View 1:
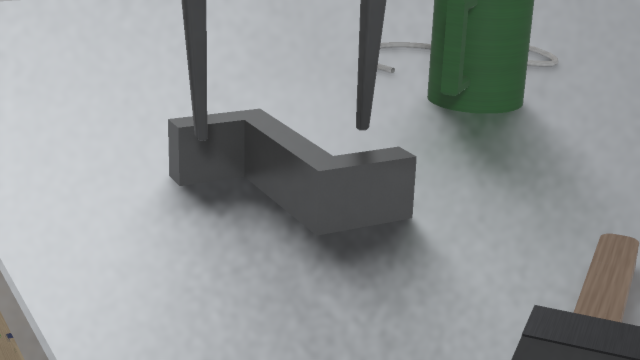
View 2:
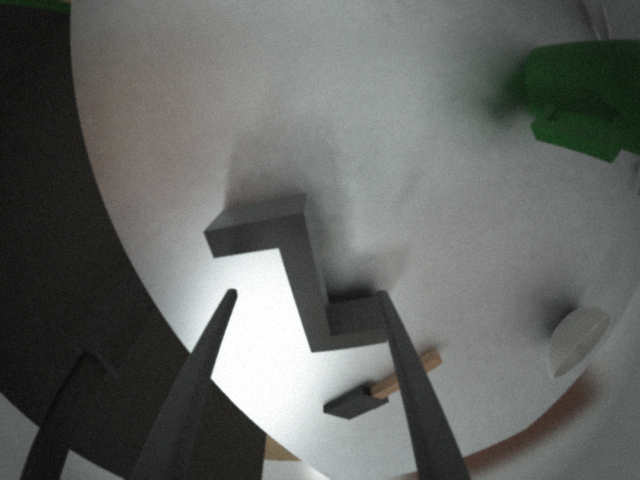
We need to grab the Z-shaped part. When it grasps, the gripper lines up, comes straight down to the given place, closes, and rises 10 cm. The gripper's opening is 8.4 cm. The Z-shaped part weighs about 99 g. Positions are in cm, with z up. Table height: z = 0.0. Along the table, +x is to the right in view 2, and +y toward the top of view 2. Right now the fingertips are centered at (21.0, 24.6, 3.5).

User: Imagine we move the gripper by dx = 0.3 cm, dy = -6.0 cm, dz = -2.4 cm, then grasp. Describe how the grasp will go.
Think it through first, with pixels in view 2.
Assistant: Open fingertips: (262, 330) and (364, 331)
Their height above the table: 1.1 cm
Way in: clear.
The fingers overlap it by 2.3 cm from their tips.
They meet a corner or a slope.
That's too steep for friction to hold.
Answer: It slips out as the fingers close.
